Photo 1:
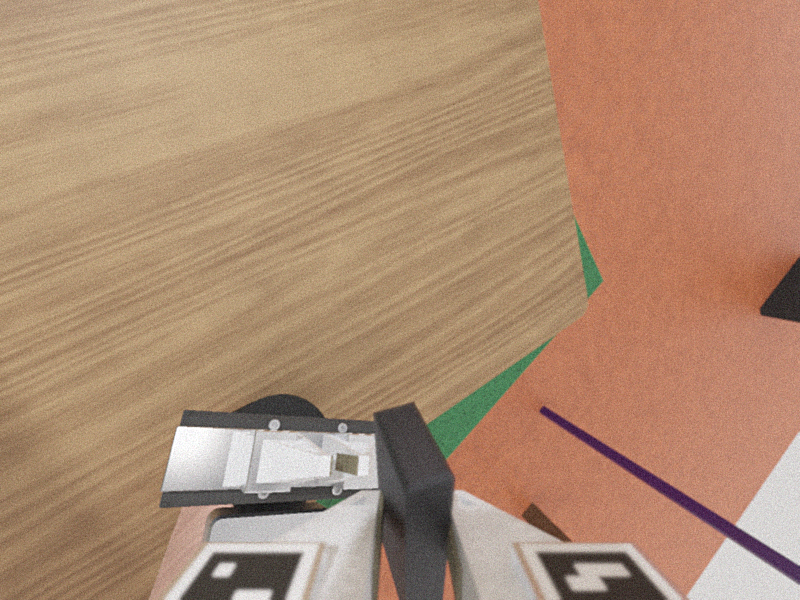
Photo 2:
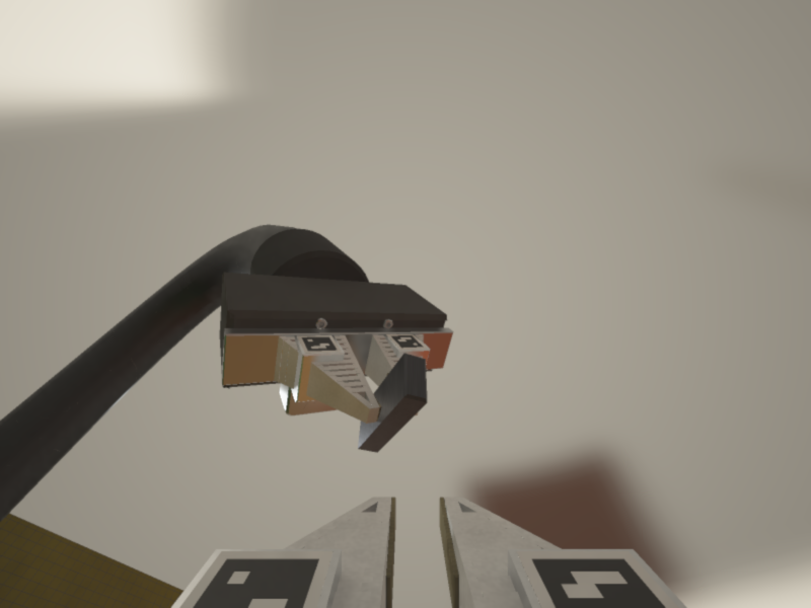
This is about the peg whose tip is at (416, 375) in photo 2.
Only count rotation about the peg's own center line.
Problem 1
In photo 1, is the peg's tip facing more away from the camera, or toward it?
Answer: away
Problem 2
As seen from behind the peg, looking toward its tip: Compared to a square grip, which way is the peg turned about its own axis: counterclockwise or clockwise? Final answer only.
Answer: counterclockwise
